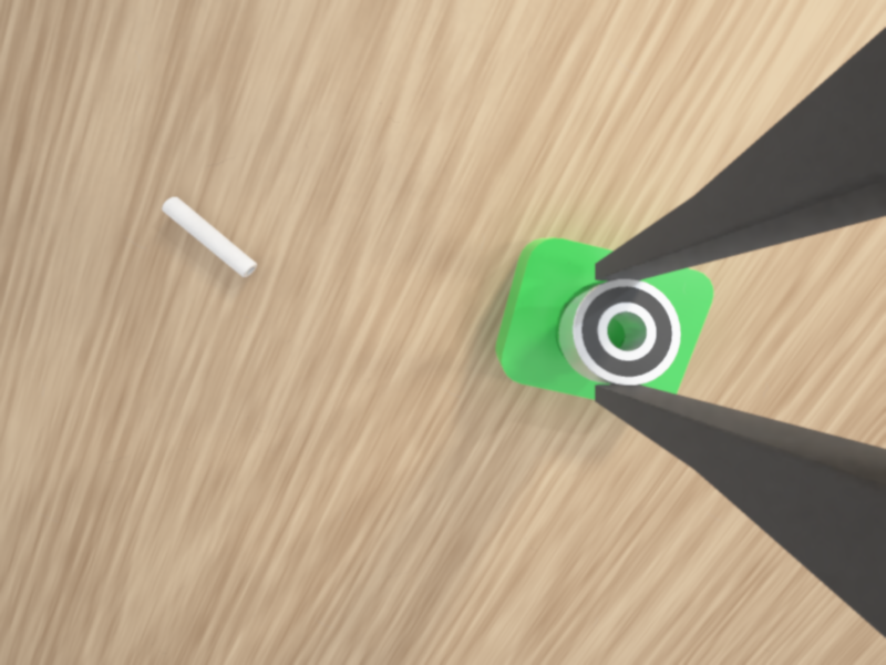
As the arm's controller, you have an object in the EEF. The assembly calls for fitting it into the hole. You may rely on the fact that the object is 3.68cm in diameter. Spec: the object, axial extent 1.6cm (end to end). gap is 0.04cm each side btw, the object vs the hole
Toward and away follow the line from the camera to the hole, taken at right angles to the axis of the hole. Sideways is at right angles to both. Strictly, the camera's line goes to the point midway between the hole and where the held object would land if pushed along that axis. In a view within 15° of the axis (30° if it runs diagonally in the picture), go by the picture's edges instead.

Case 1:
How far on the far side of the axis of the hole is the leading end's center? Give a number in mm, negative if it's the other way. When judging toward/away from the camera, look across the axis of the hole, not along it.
-3
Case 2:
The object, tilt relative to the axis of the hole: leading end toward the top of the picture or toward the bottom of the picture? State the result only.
down
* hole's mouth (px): [602, 328]
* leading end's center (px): [606, 335]
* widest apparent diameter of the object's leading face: 97 px
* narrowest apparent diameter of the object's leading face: 93 px
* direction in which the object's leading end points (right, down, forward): [-0.01, 0.08, 1.00]
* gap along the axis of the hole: 12 mm
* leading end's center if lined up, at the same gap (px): [615, 335]
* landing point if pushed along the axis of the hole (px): [595, 328]
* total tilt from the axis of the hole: 18°
